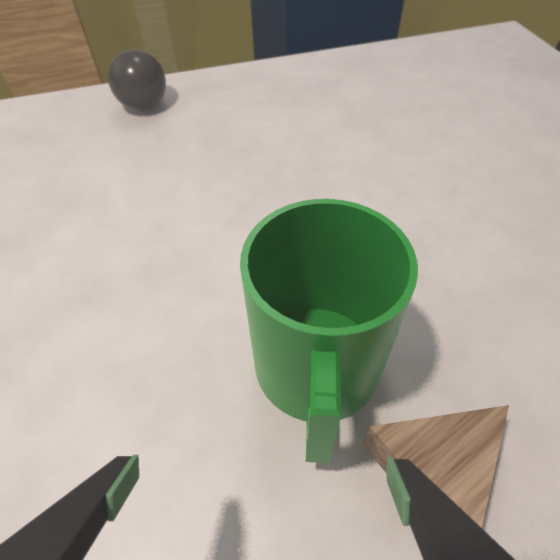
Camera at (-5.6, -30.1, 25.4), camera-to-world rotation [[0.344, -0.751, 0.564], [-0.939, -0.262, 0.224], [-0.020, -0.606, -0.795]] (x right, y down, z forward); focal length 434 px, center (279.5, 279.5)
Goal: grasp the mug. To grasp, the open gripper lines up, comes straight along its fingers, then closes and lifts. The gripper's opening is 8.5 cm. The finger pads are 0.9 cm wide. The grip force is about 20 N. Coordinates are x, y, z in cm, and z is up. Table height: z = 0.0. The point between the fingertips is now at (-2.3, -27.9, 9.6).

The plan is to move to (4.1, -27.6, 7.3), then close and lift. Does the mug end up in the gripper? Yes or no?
Yes

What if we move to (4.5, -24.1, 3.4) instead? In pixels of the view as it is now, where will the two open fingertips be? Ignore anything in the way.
(175, 352) and (325, 352)

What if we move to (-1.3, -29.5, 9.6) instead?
(193, 455) and (438, 457)
